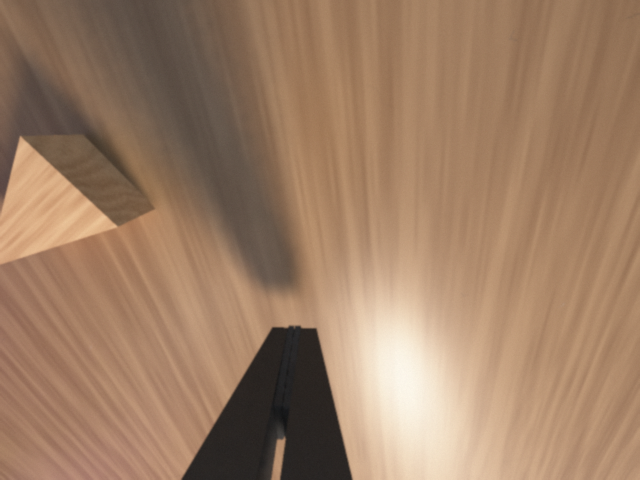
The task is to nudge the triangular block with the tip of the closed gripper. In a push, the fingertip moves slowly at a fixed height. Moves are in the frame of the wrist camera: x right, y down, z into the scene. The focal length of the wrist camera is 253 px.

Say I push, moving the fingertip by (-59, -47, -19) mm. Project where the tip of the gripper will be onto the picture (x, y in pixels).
(99, 213)

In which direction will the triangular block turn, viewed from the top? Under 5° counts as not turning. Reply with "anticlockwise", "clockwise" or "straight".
anticlockwise
